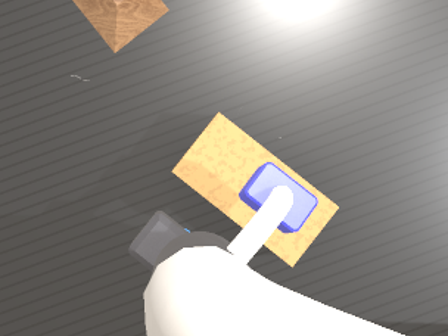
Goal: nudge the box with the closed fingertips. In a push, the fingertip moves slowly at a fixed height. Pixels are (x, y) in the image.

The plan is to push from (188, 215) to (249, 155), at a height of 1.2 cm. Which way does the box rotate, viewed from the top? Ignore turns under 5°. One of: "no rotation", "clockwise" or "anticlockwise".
clockwise
